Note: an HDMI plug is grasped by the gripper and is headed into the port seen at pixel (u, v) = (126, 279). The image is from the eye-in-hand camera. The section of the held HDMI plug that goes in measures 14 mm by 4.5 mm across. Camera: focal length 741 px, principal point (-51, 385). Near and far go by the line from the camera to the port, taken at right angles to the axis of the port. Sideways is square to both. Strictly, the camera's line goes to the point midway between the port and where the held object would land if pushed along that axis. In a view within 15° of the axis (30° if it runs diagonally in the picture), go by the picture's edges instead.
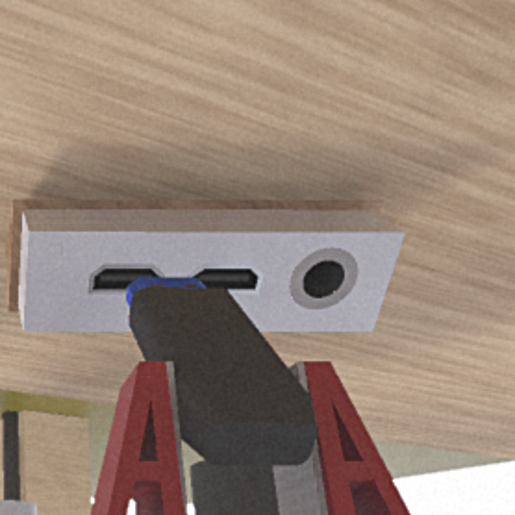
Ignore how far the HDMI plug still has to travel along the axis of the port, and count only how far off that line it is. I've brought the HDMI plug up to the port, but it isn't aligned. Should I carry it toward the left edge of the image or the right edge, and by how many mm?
The left edge, 5.7 mm
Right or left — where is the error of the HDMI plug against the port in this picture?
Right
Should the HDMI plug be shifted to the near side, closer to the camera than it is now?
No
